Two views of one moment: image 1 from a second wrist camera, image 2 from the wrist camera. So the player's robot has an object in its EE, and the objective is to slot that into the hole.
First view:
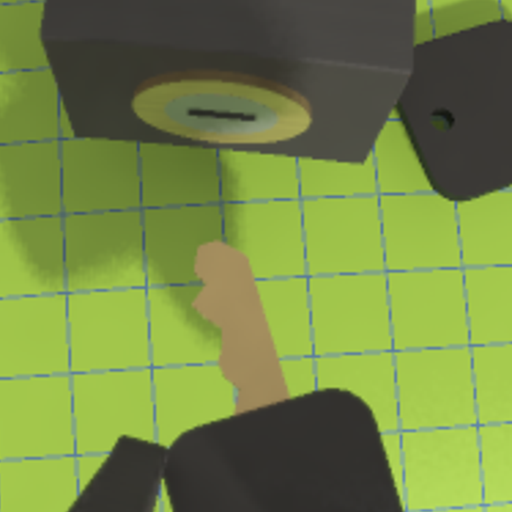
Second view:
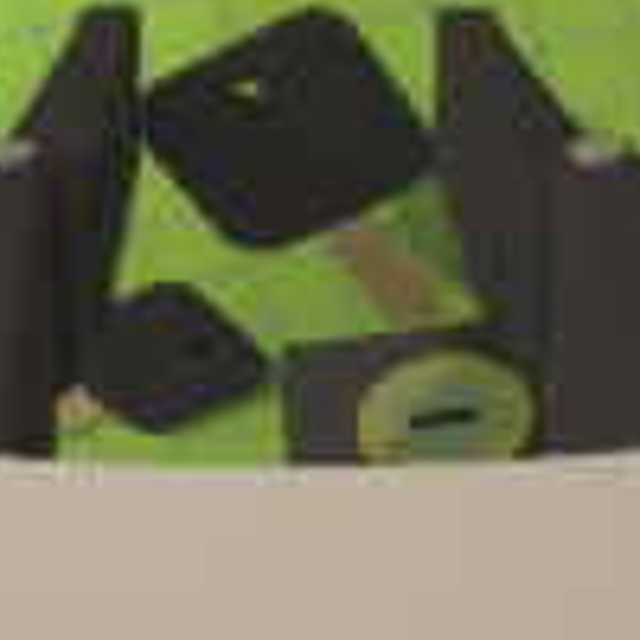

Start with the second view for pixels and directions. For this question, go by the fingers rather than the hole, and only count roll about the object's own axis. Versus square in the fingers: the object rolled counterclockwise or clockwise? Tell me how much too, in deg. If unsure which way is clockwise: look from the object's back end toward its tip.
Hard to tell from this view: somewhere between 2° clockwise and 26° counterclockwise. A closer look or another angle would help.
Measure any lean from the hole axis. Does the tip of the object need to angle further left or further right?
Further left
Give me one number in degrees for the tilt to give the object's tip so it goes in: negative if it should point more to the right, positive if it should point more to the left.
+22°
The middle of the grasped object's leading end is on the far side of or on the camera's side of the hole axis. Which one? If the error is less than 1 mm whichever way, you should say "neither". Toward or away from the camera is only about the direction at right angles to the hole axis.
far side
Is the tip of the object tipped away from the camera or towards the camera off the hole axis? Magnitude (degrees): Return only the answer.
away, 2°
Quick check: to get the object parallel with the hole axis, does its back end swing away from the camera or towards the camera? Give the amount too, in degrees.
away, 2°
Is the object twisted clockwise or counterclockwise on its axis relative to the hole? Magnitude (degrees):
Hard to tell from this view: somewhere between 13° clockwise and 15° counterclockwise. A closer look or another angle would help.
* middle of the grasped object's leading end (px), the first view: [208, 245]
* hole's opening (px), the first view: [221, 114]
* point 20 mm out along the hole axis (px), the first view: [206, 265]
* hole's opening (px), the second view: [444, 418]
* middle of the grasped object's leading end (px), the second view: [430, 314]
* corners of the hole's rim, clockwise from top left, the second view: [409, 415], [476, 405], [479, 420], [411, 430]
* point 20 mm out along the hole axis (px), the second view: [430, 318]
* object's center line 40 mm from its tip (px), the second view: [268, 113]
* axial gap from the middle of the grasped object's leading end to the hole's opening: 16.5 mm
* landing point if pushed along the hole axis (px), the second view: [441, 395]
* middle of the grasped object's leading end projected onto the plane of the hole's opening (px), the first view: [220, 125]
